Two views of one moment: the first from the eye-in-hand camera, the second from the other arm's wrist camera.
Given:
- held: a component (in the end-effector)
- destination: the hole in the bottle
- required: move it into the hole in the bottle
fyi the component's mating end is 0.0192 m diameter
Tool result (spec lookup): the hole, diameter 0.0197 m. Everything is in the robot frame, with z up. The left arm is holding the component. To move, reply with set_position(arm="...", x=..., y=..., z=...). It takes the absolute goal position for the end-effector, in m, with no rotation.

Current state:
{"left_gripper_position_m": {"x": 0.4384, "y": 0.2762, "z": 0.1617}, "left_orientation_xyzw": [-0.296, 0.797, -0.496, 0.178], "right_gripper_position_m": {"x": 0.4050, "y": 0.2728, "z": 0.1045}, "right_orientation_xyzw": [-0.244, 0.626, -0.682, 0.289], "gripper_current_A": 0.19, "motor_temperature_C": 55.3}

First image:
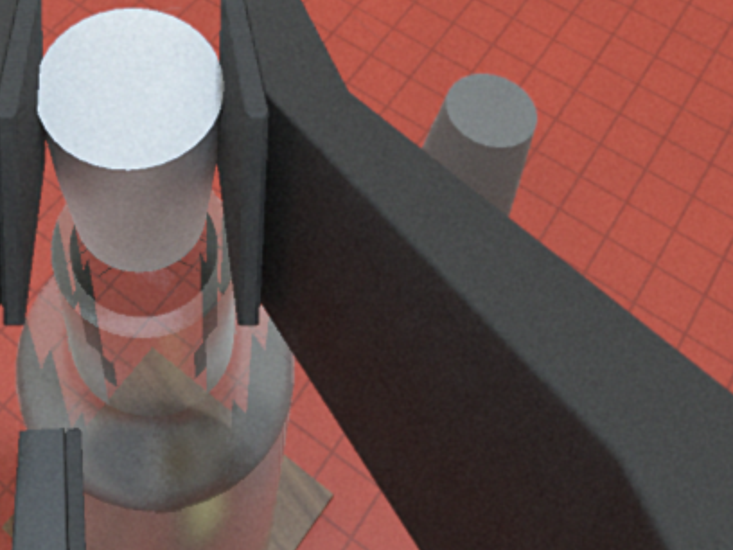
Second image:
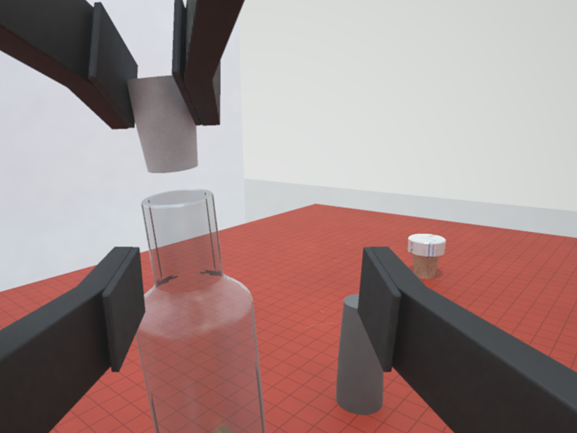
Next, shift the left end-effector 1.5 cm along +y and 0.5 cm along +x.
set_position(arm="left", x=0.4434, y=0.2912, z=0.1617)
